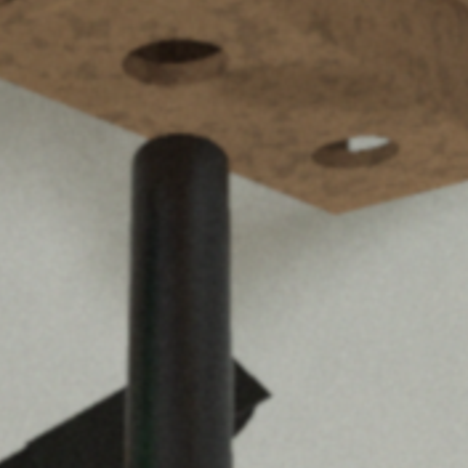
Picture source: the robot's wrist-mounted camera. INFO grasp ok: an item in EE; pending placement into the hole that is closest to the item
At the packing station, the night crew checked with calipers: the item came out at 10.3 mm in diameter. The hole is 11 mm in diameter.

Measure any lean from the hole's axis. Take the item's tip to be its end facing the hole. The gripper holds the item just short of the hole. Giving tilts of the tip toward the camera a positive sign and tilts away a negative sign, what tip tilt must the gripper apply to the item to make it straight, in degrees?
+20.1°
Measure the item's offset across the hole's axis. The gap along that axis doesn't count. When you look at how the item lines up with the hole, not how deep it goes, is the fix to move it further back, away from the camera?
No
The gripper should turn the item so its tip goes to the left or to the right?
So the tip goes to the left.
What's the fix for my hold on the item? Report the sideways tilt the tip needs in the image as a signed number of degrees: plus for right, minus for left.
-2.5°
